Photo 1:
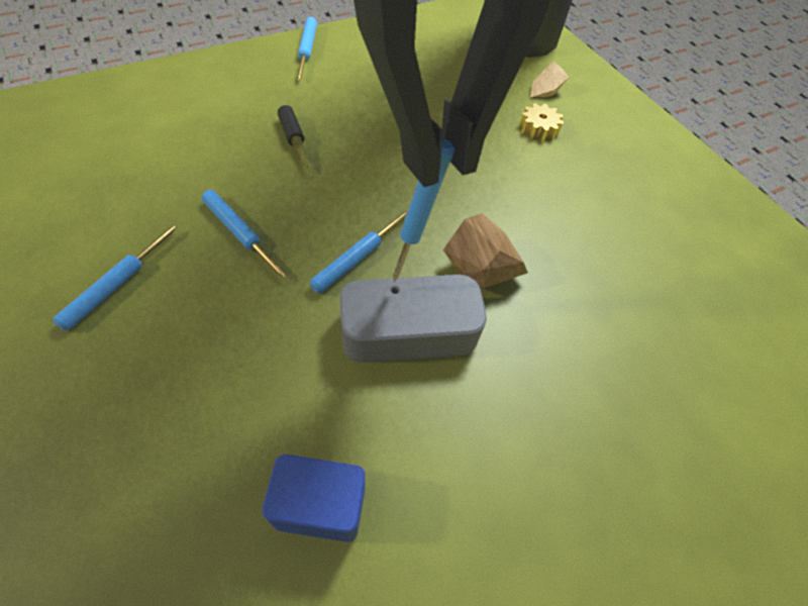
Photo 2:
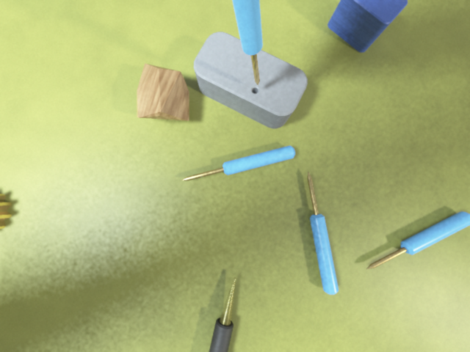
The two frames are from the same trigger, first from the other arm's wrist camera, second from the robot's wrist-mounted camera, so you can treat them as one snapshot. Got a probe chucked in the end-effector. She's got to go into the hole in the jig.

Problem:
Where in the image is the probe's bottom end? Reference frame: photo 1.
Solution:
(393, 282)
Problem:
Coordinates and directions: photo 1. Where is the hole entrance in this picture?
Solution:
(395, 290)
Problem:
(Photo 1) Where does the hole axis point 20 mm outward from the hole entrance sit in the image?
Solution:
(397, 270)
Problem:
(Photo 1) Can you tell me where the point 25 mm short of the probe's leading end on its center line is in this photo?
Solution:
(404, 253)
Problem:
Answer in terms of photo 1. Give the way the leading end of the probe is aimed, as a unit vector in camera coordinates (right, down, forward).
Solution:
[-0.24, 0.60, 0.76]
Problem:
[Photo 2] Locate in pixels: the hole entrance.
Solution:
(255, 89)
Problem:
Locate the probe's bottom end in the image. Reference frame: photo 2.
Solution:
(257, 85)
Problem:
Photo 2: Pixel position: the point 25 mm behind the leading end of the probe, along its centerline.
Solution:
(254, 61)
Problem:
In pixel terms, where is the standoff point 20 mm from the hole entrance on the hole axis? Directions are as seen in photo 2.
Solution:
(258, 73)
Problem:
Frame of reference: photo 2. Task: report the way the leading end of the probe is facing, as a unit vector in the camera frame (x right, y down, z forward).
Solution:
[0.19, 0.14, 0.97]
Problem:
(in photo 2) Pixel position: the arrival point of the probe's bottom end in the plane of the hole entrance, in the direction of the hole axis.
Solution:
(256, 90)
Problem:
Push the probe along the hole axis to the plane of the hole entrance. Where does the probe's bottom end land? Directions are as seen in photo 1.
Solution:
(393, 289)
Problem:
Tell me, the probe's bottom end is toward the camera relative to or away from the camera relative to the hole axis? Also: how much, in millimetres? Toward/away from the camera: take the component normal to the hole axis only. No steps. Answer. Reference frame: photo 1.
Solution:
0.0 mm
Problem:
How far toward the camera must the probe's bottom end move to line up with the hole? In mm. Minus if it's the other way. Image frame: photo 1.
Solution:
0.0
